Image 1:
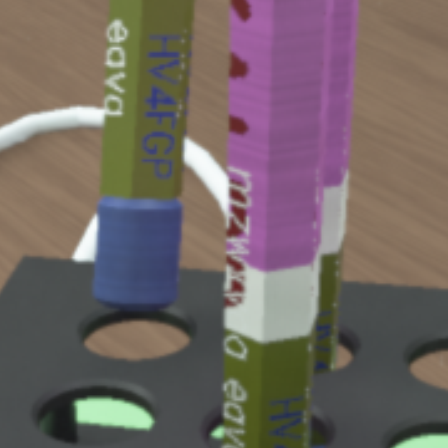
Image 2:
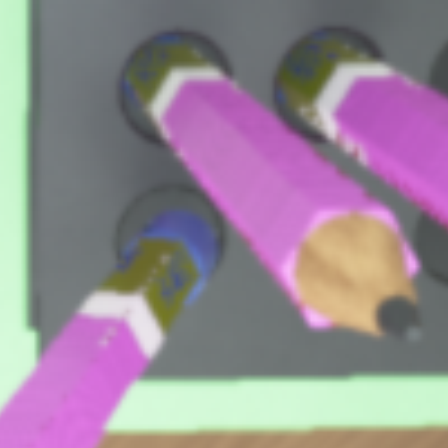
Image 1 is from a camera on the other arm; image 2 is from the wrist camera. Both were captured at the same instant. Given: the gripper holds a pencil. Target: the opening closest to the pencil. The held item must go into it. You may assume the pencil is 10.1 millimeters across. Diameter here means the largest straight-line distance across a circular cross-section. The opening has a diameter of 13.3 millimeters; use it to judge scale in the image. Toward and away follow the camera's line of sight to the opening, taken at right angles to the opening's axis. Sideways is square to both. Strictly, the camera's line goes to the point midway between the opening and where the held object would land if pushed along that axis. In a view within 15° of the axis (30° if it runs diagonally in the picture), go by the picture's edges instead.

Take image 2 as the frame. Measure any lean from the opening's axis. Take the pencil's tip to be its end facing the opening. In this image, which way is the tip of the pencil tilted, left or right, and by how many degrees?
Right, 15.6 degrees
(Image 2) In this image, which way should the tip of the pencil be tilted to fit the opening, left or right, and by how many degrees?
Left, 15.6 degrees
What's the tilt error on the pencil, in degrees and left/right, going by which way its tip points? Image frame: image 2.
15.6° right
